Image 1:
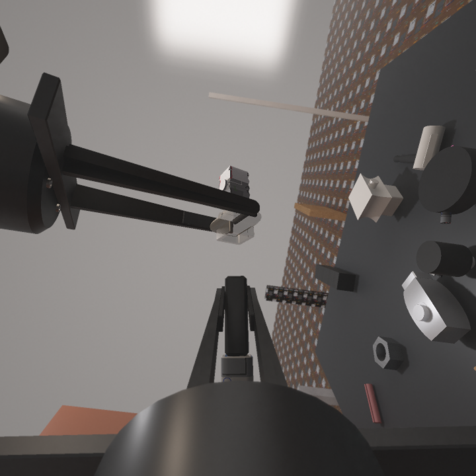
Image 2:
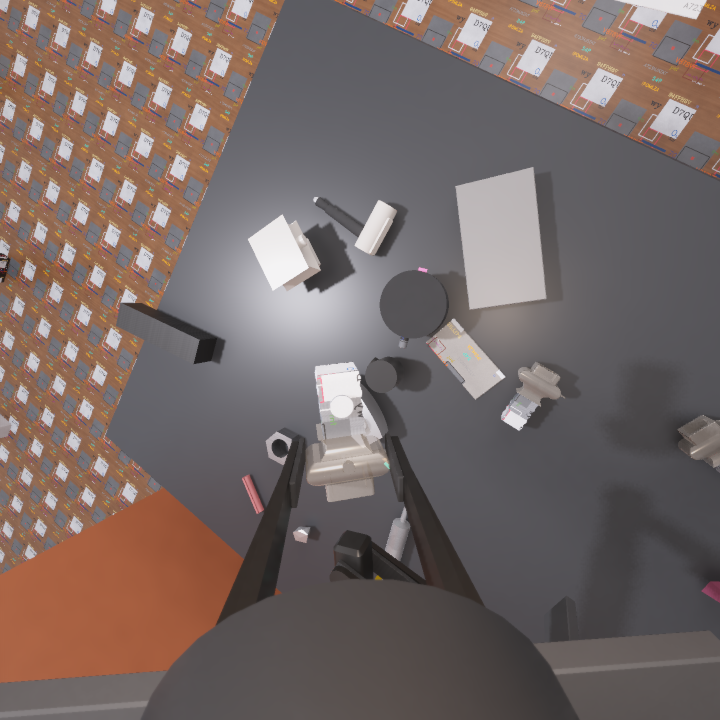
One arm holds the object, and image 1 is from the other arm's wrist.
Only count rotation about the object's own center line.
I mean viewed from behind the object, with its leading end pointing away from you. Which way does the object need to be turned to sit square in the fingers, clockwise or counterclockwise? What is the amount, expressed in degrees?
6° clockwise
